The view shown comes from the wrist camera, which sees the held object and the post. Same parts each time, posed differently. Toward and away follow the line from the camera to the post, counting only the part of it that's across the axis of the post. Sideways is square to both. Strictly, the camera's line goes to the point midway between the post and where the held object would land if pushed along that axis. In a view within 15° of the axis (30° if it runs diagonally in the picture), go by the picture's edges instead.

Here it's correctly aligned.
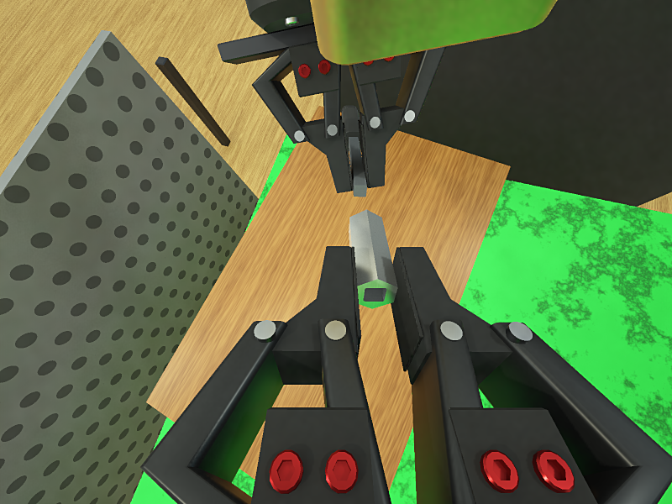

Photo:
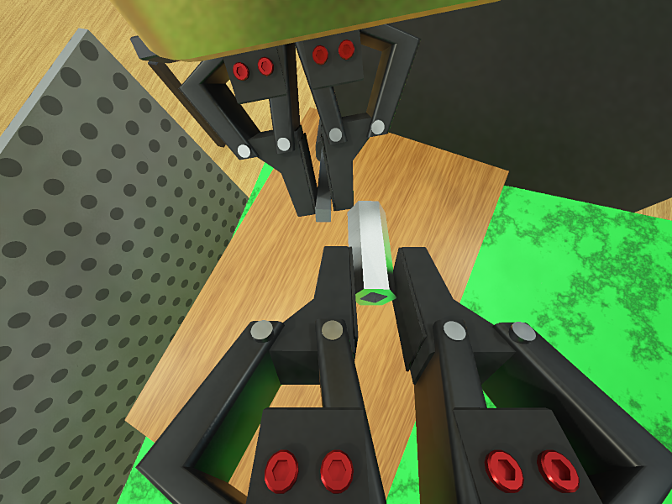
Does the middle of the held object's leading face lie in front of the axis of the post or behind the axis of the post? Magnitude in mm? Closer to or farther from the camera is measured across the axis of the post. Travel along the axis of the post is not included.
2 mm in front

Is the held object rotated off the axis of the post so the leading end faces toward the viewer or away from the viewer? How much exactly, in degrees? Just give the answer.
14° toward

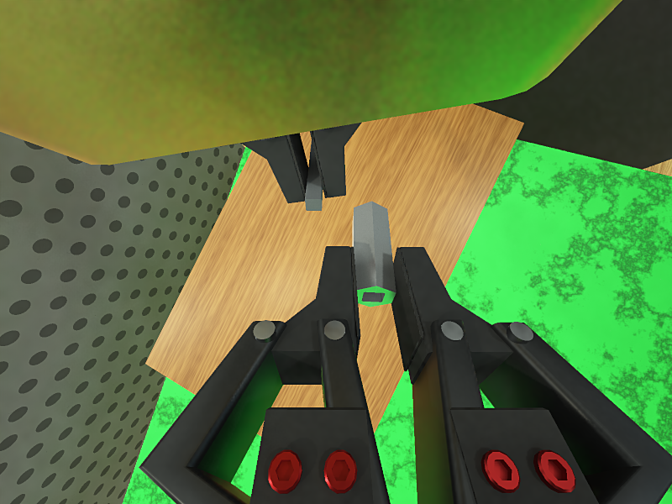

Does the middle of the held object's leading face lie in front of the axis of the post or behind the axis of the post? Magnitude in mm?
5 mm behind

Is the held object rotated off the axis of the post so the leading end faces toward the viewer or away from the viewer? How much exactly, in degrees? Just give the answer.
0°

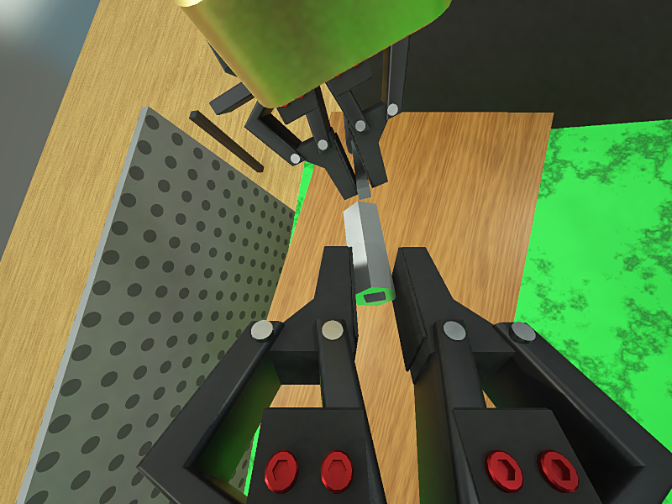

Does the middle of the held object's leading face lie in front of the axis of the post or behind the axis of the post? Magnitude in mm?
8 mm in front

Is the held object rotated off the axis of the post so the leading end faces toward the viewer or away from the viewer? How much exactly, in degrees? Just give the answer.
13° toward

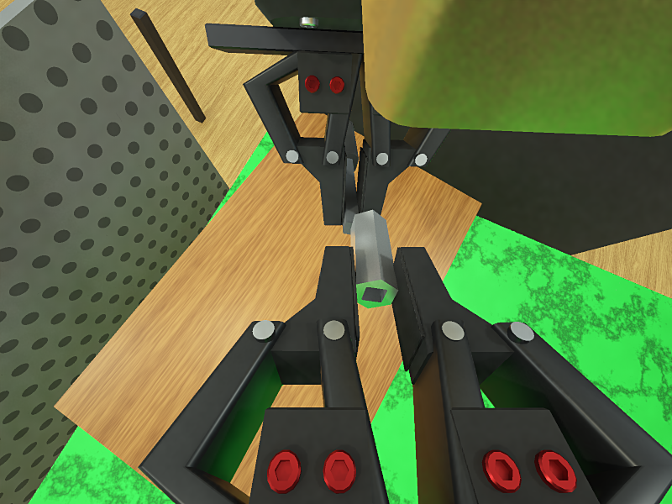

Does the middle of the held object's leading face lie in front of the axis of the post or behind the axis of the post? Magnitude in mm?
3 mm in front

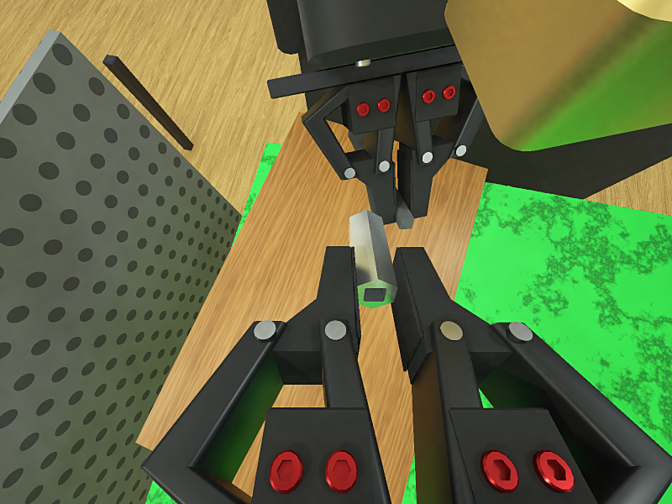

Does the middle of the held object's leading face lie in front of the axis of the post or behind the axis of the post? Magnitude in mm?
20 mm in front

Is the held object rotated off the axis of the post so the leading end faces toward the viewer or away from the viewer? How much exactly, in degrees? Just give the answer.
4° away

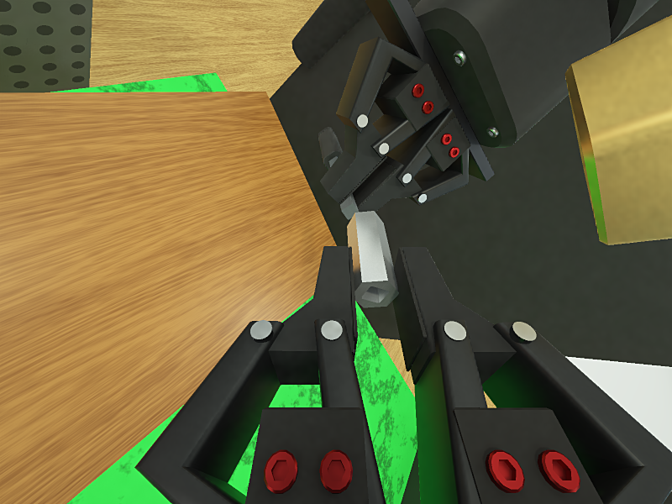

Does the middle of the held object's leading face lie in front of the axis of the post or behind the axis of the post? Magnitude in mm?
0 mm

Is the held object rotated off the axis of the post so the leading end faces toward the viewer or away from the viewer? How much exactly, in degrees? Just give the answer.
3° toward

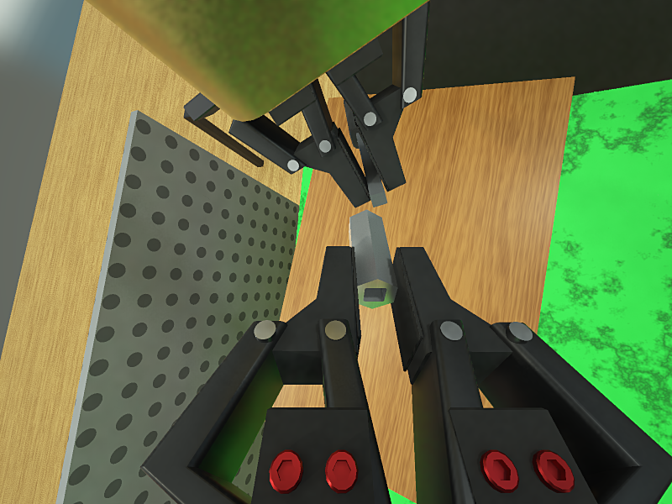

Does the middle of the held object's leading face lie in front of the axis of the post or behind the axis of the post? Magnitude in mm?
5 mm behind

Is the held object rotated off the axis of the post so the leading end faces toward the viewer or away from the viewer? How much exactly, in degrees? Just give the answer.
3° away
